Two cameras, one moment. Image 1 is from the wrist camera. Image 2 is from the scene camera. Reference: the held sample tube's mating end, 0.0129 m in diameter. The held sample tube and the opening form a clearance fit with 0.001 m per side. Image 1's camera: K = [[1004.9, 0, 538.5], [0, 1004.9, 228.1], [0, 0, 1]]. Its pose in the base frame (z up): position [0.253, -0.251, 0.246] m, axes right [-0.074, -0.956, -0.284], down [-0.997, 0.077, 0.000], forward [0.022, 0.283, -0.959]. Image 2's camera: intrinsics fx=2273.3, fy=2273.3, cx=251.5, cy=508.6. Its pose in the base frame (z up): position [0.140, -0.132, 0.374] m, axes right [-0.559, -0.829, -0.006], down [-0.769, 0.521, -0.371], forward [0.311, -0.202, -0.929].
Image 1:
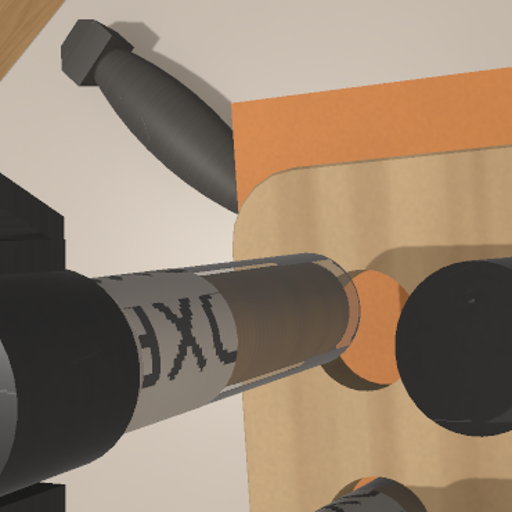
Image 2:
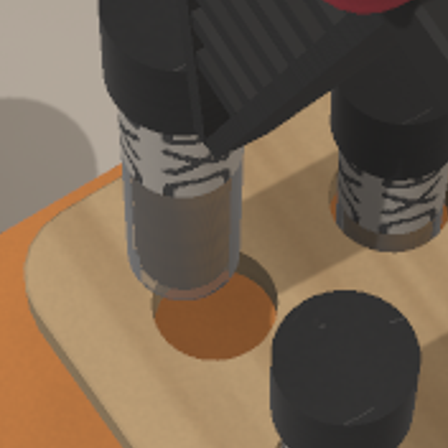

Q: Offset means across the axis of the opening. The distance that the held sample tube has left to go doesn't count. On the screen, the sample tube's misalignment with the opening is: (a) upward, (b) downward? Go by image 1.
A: (a) upward
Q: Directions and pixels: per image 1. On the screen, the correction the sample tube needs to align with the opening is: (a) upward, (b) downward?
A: (b) downward
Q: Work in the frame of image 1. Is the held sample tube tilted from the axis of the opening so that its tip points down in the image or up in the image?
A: Up
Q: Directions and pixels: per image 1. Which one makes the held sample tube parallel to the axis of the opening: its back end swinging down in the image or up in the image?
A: Up
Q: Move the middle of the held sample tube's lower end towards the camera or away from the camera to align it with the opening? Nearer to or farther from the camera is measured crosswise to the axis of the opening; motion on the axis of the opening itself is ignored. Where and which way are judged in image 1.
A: Towards
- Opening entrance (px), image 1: [363, 330]
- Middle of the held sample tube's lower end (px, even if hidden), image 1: [313, 308]
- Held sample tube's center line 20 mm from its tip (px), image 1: [211, 331]
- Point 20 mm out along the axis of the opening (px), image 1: [276, 349]
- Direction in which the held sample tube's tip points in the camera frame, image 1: [0.27, -0.04, 0.96]
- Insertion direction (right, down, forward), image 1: [0.28, 0.00, 0.96]
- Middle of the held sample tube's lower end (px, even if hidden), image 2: [183, 253]
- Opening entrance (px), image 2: [214, 303]
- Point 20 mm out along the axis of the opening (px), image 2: [211, 220]
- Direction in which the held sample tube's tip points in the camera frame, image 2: [-0.02, 0.35, 0.94]
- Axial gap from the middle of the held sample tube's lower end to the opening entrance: 9 mm
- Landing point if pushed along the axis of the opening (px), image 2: [186, 289]
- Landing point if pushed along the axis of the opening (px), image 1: [349, 302]
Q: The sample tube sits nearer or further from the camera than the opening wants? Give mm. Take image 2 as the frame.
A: Further, 2 mm.
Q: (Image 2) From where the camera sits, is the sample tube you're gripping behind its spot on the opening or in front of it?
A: Behind
